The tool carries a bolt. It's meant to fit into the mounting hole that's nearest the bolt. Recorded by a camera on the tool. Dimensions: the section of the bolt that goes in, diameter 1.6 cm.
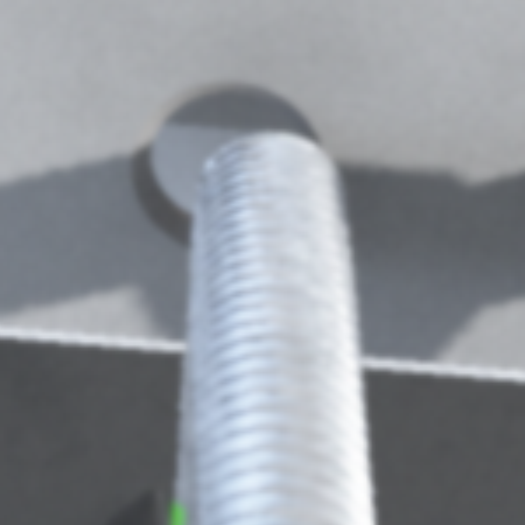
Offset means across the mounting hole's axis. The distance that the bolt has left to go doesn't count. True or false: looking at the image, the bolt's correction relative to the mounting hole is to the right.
False
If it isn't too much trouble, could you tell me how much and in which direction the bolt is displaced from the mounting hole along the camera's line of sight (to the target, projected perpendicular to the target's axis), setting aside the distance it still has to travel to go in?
2.2 mm away from the camera
